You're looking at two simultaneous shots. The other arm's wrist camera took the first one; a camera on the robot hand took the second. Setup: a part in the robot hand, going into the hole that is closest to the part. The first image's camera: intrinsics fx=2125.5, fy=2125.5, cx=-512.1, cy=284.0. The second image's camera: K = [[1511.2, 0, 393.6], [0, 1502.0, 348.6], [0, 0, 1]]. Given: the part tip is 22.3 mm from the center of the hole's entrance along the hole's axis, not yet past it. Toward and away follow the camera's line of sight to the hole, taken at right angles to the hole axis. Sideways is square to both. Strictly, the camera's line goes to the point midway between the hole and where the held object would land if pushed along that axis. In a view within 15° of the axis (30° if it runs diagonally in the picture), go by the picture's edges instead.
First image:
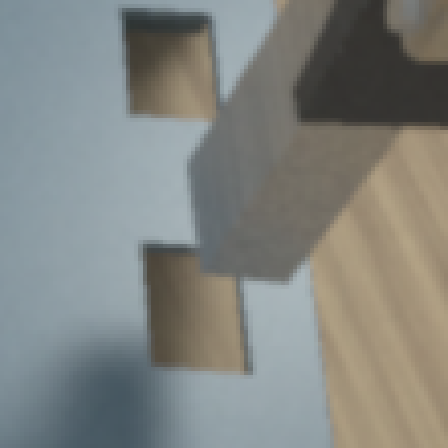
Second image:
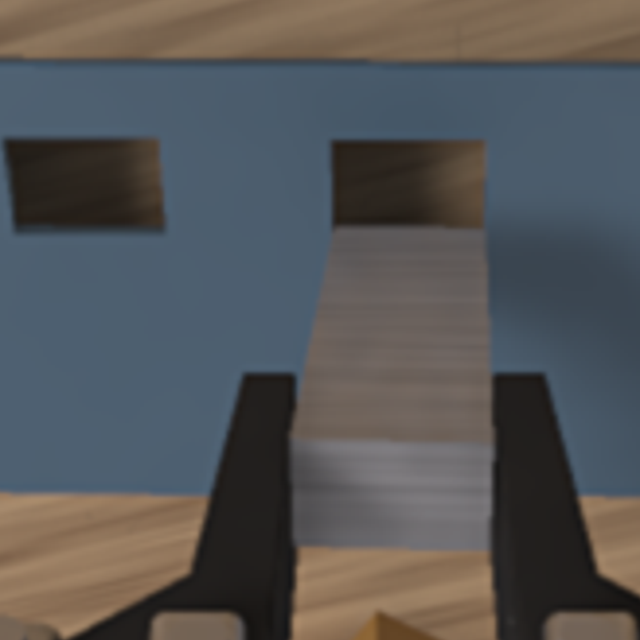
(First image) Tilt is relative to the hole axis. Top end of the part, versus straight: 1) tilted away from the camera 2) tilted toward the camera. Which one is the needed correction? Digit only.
2
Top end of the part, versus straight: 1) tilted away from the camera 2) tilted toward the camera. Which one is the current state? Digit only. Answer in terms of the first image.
1
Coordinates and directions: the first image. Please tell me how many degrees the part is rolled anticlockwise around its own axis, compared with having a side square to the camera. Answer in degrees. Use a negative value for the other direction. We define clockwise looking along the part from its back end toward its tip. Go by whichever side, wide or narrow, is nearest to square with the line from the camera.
+32
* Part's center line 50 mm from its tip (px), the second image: (392, 480)
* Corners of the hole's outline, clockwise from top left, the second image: (330, 139), (487, 140), (483, 236), (331, 235)
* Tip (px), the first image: (236, 222)
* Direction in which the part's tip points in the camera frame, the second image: [0.04, -0.44, 0.90]
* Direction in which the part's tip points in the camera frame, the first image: [-0.09, 0.54, 0.83]
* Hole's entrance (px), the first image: (195, 306)
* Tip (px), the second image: (409, 271)
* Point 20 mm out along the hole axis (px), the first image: (238, 232)
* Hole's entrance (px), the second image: (408, 188)
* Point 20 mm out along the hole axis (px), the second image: (409, 255)
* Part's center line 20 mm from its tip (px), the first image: (296, 134)
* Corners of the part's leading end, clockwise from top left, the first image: (186, 163), (270, 173), (287, 284), (200, 274)
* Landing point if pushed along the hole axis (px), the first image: (188, 305)
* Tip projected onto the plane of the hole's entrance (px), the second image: (407, 195)
